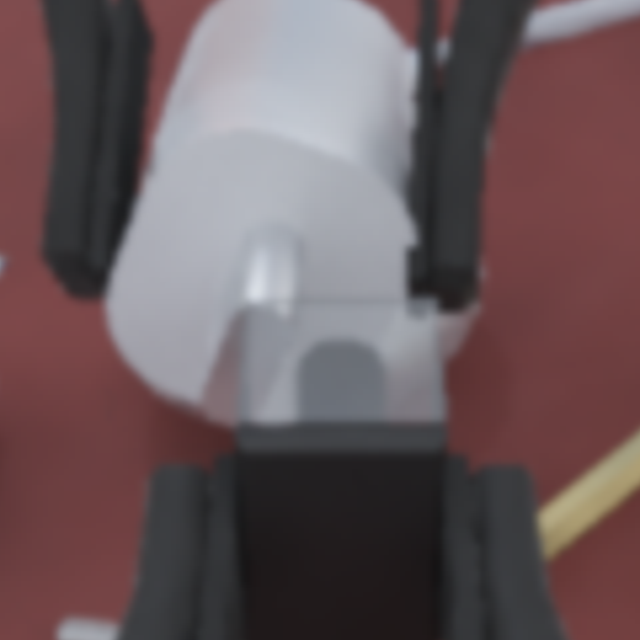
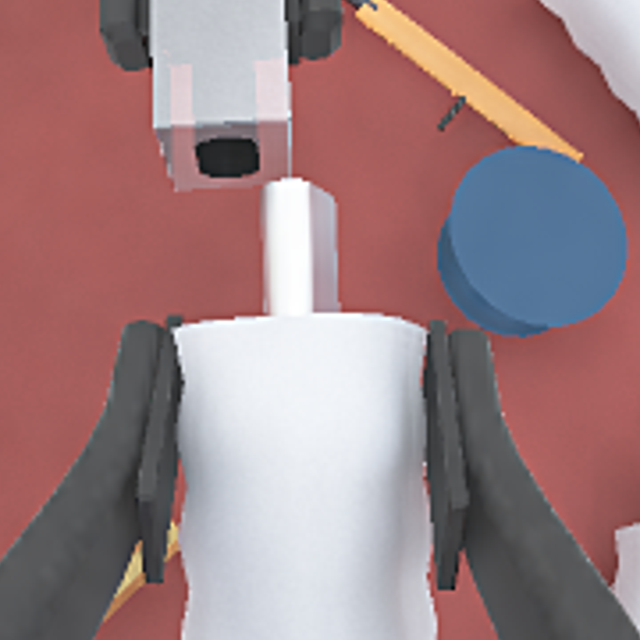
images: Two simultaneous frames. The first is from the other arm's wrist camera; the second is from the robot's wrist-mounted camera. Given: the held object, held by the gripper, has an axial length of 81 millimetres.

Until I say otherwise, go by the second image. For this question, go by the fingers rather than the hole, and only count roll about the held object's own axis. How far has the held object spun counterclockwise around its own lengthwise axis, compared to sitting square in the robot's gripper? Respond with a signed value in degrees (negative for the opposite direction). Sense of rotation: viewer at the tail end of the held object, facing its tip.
21

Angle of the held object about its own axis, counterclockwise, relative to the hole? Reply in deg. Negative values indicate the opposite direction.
22

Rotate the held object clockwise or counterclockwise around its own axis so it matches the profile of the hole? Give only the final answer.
Clockwise

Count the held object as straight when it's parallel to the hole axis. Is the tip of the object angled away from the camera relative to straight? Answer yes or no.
no

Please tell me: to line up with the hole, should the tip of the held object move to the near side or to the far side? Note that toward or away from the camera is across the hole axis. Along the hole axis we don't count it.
Far side

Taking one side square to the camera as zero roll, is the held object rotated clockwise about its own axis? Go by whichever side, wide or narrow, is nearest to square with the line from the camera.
No

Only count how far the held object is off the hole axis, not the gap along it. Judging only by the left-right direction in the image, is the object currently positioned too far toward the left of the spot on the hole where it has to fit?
No

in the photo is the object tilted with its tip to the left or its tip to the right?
right

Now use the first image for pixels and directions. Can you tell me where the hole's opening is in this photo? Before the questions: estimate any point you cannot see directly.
(341, 411)

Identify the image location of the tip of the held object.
(246, 366)

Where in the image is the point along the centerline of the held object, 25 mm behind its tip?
(262, 260)

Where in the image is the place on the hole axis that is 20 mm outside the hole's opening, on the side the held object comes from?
(341, 306)

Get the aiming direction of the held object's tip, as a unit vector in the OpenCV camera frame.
[-0.03, 0.54, -0.84]

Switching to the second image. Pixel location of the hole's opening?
(227, 158)

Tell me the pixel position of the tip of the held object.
(298, 192)

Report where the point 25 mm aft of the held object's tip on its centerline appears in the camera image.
(304, 373)

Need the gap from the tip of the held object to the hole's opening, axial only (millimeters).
6.0

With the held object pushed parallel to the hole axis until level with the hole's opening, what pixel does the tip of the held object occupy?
(296, 151)

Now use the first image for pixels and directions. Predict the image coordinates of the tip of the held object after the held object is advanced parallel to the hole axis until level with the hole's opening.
(243, 399)

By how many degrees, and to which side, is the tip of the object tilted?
2° to the left

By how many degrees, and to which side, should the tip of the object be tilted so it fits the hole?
2° to the right

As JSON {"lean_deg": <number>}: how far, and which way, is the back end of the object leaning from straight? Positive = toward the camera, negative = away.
{"lean_deg": -4}
